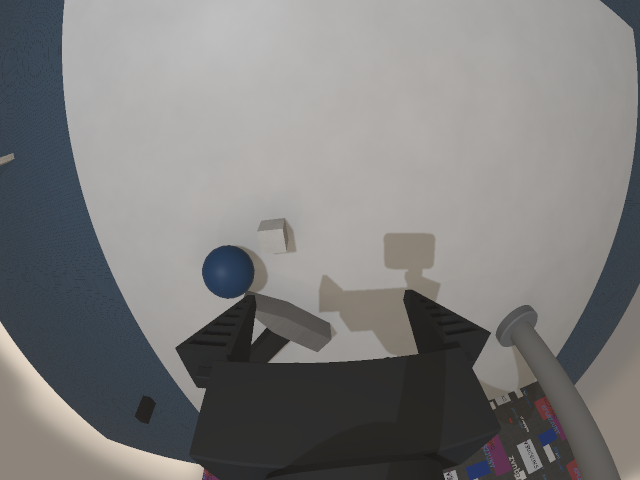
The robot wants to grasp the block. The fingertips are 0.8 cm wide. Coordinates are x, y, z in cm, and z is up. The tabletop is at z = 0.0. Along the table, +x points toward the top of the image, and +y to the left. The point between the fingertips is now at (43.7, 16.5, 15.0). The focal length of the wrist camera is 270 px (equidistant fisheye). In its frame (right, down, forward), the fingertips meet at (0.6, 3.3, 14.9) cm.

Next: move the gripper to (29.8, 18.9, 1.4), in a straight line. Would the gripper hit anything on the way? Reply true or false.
true

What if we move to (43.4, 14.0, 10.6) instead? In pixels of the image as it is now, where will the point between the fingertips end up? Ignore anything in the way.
(361, 262)

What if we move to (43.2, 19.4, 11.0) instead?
(285, 268)
